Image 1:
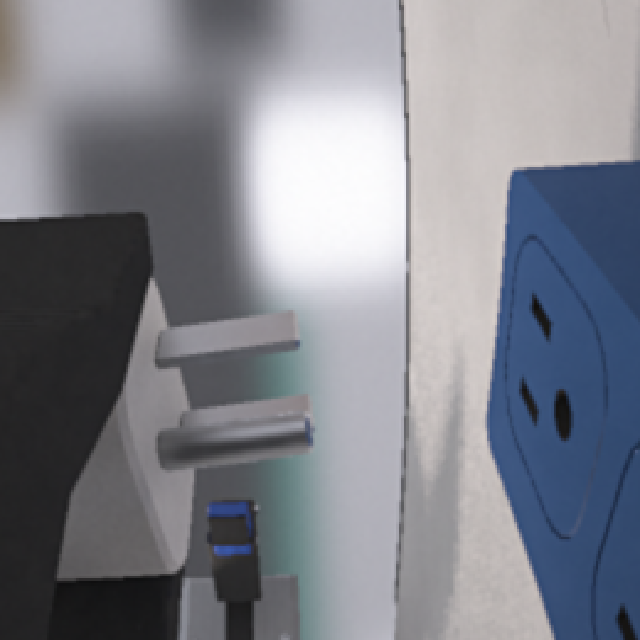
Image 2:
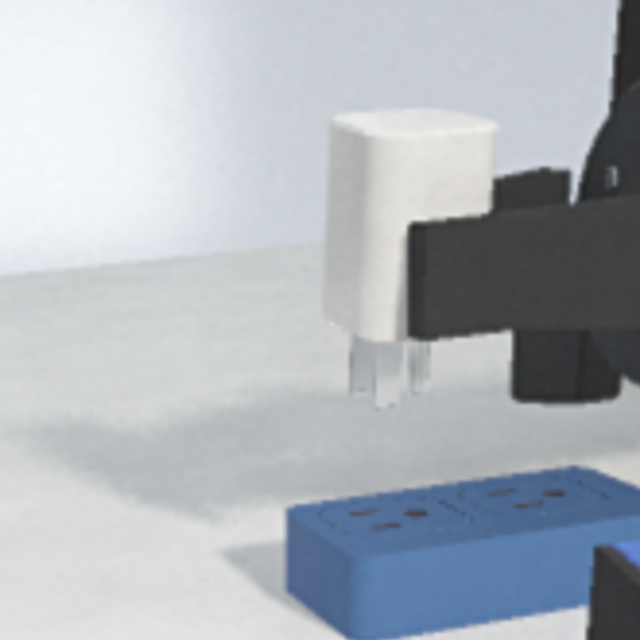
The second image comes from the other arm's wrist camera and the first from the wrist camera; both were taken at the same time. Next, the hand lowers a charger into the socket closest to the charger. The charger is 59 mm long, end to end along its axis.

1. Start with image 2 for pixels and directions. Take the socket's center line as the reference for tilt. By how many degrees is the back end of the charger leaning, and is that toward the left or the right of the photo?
2.4°, toward the right.
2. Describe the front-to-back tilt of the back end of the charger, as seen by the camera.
Leaning toward the camera
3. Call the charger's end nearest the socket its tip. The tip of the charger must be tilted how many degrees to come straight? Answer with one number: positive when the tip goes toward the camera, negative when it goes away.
+6.0°
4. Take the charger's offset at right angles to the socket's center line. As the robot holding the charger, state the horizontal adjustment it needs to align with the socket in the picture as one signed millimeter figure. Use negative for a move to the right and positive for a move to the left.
-0.7 mm
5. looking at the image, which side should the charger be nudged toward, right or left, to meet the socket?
right
